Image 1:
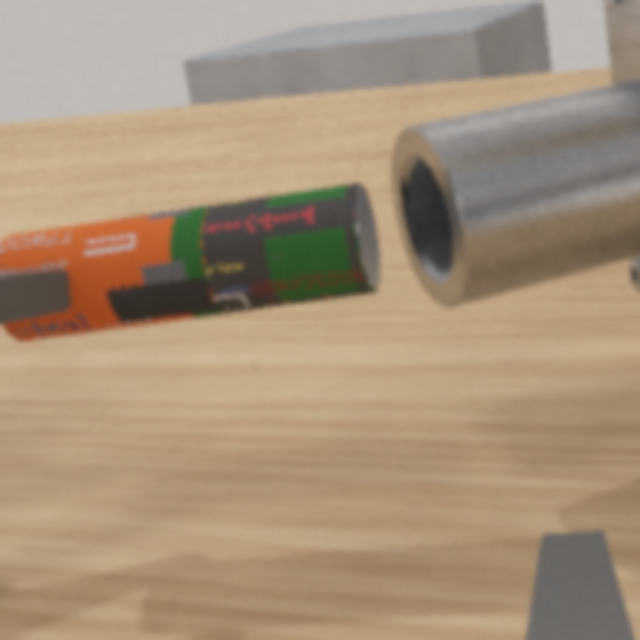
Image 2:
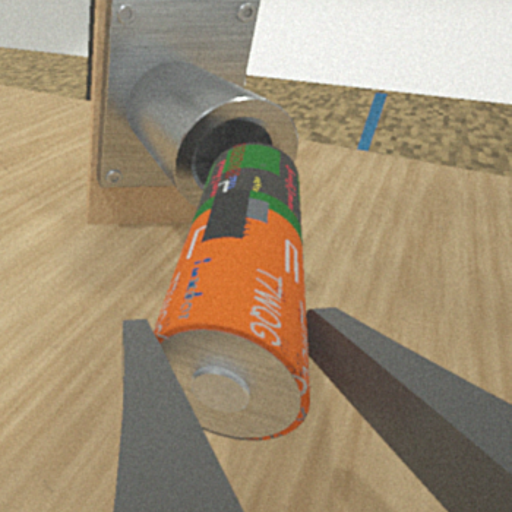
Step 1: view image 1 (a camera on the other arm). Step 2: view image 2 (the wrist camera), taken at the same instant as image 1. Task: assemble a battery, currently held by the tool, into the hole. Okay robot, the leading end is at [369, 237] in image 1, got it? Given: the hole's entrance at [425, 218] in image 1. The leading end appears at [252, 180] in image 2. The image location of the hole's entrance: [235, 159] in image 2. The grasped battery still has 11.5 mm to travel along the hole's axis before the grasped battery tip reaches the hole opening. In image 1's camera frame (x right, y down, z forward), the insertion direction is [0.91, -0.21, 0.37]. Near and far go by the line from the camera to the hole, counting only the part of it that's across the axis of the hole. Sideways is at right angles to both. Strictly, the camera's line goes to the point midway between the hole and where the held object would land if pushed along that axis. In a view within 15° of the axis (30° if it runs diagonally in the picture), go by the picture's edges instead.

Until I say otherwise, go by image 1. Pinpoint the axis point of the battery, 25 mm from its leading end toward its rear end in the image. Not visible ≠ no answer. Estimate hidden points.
[240, 256]
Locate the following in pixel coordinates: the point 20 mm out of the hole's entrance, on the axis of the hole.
[325, 242]
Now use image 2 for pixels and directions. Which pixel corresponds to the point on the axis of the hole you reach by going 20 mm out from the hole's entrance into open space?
[272, 189]
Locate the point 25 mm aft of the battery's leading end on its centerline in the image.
[245, 226]
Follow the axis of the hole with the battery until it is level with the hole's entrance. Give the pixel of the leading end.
[232, 163]
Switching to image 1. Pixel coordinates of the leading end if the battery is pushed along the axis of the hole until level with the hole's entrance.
[425, 224]
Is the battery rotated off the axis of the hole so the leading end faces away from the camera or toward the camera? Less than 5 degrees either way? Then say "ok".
Toward
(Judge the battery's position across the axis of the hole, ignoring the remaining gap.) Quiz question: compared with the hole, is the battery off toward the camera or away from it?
Away from it
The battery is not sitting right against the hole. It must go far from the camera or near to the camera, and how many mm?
Near to the camera, by 0.9 mm.
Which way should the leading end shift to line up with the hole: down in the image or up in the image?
Up
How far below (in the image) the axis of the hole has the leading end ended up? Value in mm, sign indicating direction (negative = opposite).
1.0
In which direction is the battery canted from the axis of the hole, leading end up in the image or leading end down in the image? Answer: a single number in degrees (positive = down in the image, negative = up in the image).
5
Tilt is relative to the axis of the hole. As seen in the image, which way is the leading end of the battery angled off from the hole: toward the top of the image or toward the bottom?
bottom
